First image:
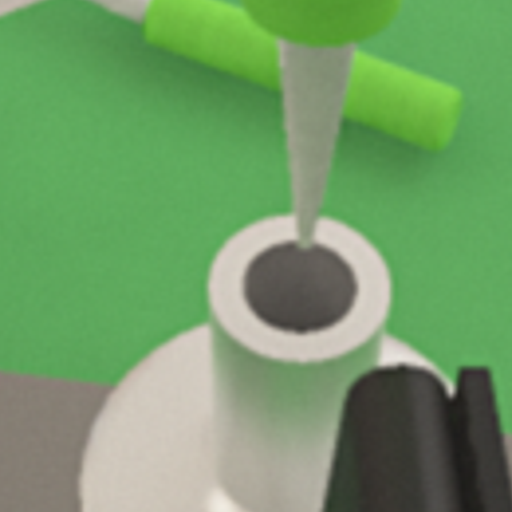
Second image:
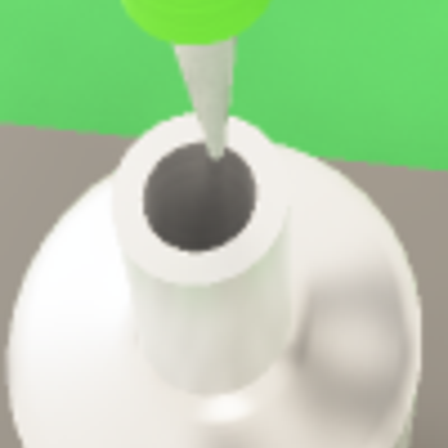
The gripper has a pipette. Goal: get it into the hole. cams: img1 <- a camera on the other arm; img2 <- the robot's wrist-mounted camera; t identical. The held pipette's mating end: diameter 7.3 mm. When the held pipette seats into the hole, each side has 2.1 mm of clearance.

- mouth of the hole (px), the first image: (299, 286)
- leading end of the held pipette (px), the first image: (305, 242)
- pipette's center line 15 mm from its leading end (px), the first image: (311, 138)
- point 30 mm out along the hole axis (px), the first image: (311, 79)
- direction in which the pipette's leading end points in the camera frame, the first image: [0.00, 0.55, 0.83]
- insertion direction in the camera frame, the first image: [0.00, 0.55, 0.83]
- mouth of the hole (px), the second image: (199, 195)
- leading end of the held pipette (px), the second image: (216, 151)
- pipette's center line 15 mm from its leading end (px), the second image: (209, 78)
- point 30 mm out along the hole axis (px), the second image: (181, 52)
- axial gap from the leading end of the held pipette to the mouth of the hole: 10 mm
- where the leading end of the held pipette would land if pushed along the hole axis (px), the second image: (221, 194)
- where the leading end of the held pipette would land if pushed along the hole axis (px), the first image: (301, 303)

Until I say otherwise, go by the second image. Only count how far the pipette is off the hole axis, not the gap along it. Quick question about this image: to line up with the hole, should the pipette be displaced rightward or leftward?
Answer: It should be displaced leftward.
